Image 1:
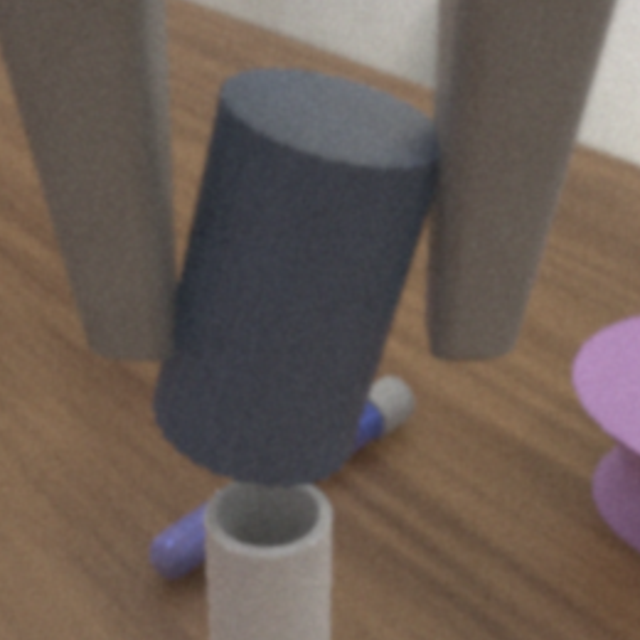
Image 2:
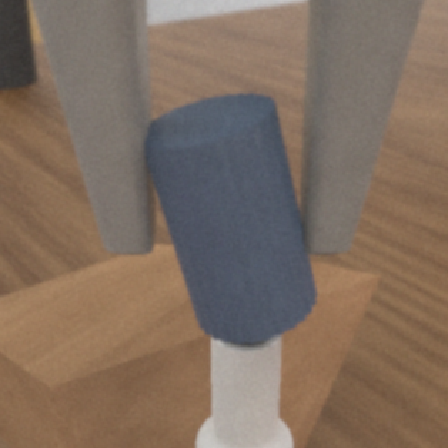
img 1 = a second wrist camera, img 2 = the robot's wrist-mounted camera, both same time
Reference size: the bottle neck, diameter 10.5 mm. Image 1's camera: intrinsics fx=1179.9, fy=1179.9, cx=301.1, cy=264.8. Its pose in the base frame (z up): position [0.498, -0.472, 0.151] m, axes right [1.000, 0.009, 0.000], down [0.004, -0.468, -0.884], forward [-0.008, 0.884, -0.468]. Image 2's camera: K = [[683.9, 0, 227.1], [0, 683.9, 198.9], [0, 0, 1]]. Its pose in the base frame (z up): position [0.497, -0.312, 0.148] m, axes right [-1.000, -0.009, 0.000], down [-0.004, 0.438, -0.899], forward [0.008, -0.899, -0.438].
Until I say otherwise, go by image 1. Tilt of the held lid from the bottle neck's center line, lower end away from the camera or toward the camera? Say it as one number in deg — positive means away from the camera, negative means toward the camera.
1
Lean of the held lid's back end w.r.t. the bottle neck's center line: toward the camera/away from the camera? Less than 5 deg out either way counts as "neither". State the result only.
neither
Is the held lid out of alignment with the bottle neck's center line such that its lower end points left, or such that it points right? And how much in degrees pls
left, 14 deg
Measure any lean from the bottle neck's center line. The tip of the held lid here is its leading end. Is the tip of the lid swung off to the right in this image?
No.
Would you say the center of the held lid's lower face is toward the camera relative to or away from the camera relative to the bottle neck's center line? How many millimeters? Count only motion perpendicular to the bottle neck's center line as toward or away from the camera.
away, 4 mm
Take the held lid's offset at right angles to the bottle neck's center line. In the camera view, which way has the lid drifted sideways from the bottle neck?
To the left
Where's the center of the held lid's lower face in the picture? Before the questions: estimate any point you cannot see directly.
(253, 419)
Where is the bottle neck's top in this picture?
(268, 512)
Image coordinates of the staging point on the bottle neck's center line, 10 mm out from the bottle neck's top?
(266, 413)
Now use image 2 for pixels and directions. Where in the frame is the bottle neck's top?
(246, 328)
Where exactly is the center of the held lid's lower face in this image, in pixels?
(256, 303)
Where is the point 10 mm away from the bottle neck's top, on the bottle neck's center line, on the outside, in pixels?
(247, 270)
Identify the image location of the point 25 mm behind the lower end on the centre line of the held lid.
(212, 138)
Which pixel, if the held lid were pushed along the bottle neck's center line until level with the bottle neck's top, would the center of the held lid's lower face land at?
(255, 343)
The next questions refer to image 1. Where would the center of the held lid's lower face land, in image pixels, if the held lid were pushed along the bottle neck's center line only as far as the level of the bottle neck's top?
(255, 485)
